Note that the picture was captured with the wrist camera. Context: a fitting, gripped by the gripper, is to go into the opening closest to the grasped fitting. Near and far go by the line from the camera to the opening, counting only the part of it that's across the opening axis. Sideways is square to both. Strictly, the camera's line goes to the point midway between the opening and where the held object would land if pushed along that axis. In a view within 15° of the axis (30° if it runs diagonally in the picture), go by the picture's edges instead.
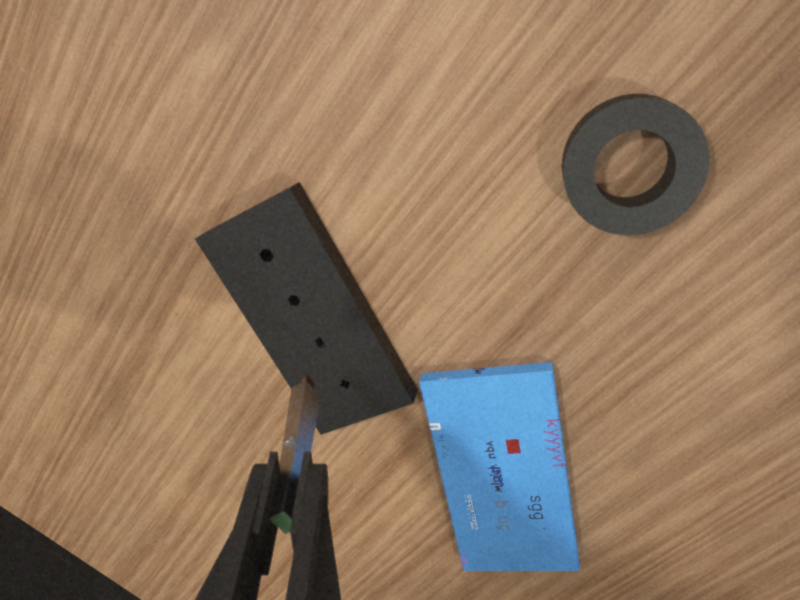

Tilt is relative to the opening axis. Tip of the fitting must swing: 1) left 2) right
2
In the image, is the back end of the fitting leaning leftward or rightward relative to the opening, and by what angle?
Rightward, 14°
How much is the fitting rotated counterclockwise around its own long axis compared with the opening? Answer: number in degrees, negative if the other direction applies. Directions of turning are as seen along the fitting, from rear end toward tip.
2
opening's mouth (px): (320, 343)
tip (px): (308, 380)
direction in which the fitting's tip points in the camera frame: [-0.03, -0.49, 0.87]
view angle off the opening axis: 34 deg
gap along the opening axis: 22 mm
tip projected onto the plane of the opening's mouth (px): (330, 346)
